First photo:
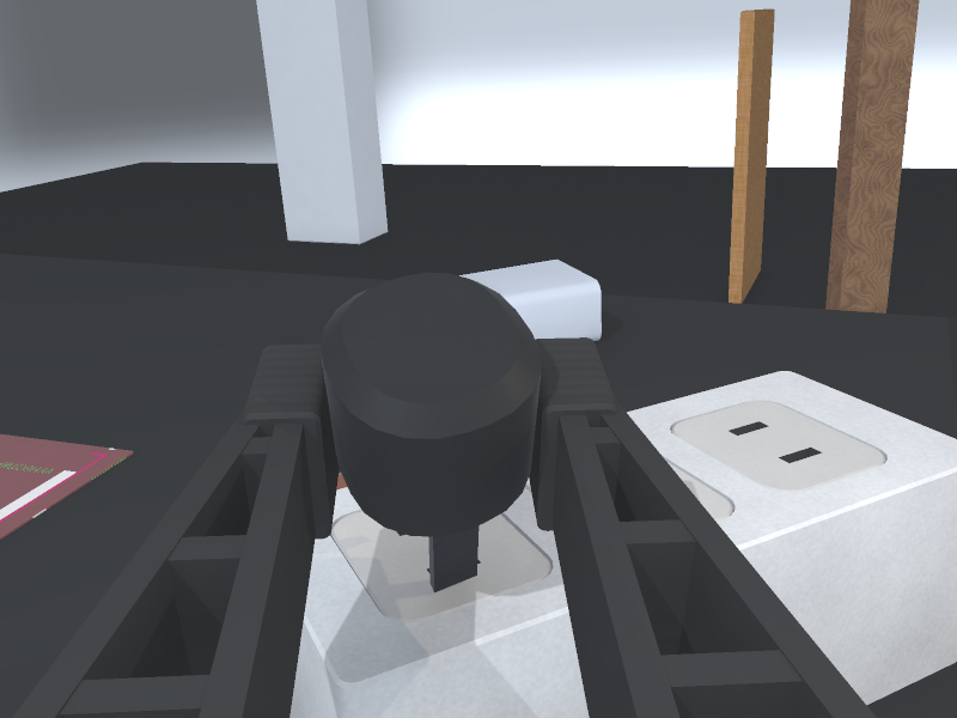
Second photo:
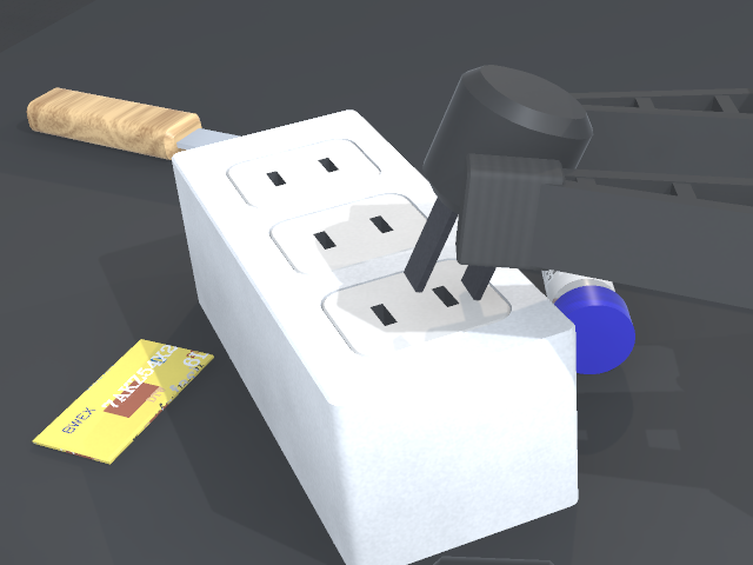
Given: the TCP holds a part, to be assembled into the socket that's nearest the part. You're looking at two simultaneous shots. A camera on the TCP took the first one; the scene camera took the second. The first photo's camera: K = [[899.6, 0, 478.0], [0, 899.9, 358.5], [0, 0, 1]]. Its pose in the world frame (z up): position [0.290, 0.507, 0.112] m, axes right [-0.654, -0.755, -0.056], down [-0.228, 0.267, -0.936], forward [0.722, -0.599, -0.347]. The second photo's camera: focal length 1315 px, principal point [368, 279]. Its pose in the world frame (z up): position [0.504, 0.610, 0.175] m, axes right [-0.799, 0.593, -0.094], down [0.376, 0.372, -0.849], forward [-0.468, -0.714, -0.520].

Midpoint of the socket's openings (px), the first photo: [435, 545]
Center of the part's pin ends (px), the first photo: [435, 544]
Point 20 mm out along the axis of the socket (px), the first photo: [425, 420]
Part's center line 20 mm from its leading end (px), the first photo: [433, 457]
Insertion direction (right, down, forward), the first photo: [0.06, 0.94, 0.35]
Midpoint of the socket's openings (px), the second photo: [414, 305]
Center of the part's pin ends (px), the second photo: [441, 287]
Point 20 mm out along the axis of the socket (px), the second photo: [406, 212]
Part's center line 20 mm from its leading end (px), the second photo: [483, 197]
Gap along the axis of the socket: 3 mm
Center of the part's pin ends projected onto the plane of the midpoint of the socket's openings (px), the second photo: [442, 303]
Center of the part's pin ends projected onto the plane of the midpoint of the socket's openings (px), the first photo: [437, 564]
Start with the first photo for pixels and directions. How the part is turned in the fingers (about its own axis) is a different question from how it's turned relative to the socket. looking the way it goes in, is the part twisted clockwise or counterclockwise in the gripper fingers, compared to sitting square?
counterclockwise
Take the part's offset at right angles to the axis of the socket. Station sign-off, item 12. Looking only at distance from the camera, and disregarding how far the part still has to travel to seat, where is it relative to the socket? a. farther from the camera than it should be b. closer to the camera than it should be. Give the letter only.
b
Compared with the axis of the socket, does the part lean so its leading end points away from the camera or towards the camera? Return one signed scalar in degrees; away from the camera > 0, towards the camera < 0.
26
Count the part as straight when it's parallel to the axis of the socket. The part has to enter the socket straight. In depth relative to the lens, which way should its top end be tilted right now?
Away from the lens
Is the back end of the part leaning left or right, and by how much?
Right, 2°
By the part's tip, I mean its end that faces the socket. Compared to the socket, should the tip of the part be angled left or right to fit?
Right.
